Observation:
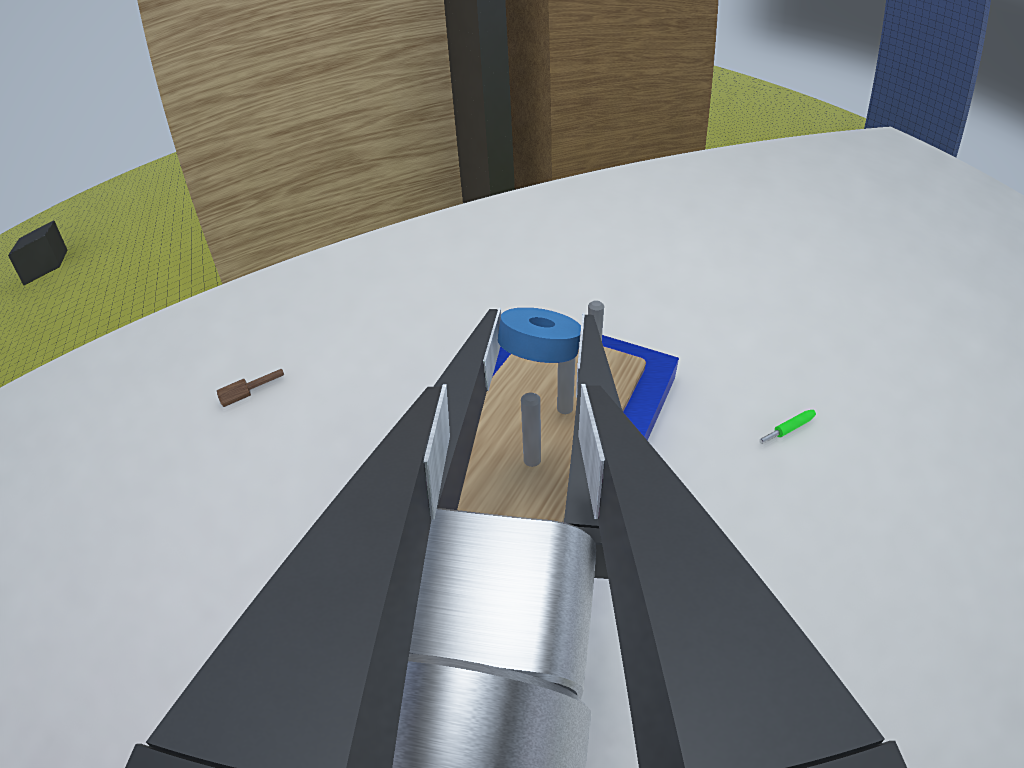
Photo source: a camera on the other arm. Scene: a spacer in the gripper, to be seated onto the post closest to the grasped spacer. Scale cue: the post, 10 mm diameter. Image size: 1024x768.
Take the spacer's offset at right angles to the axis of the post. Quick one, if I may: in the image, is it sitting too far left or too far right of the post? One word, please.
right

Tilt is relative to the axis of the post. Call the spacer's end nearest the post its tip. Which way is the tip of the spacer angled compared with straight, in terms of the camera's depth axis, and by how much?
Toward the camera, 16°

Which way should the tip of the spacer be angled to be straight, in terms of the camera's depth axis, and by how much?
Away from the camera, 16°

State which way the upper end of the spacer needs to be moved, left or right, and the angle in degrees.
Left, 11 degrees

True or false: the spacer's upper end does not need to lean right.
true

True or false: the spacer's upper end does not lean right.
false
